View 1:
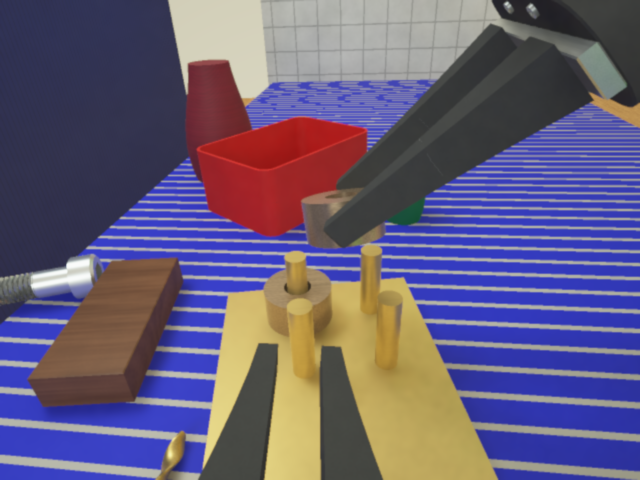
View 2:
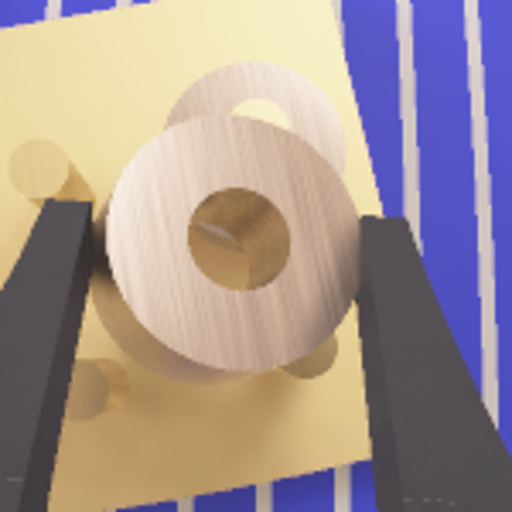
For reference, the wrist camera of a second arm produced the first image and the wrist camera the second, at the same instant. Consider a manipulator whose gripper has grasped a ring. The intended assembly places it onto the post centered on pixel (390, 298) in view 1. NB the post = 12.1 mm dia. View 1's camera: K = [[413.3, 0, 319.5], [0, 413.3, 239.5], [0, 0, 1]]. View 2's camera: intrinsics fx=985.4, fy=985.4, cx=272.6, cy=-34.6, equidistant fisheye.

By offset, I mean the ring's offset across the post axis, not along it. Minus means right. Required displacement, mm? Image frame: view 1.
-22.4 mm

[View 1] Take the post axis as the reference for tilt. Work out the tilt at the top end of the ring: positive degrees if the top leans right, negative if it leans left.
-7.9°

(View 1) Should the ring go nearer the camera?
Yes

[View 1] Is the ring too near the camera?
No

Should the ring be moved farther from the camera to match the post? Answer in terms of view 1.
No

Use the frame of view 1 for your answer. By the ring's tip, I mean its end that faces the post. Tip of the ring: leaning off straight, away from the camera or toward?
Toward

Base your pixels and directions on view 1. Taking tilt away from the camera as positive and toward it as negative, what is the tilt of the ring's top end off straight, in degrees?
+15.4°

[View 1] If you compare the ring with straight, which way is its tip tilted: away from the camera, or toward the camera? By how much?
Toward the camera, 15.4 degrees
